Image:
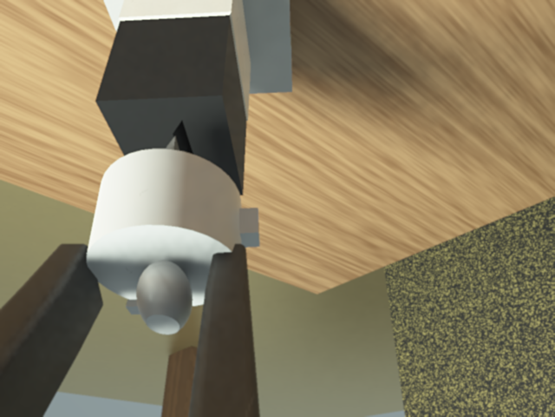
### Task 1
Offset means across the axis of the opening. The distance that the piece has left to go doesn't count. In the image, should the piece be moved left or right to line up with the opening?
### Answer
Right
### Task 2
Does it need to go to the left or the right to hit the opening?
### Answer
right
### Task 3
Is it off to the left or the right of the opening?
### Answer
left
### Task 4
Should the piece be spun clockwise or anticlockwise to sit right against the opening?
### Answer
anticlockwise
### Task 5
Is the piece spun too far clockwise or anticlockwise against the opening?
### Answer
clockwise
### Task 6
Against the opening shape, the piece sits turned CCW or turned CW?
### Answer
CW
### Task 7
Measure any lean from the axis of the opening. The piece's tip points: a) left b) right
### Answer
a
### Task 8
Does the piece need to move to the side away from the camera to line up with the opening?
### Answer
Yes
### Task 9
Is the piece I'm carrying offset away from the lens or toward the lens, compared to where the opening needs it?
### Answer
It's offset toward the lens.
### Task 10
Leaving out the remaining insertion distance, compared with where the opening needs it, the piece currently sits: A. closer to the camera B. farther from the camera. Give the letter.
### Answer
A
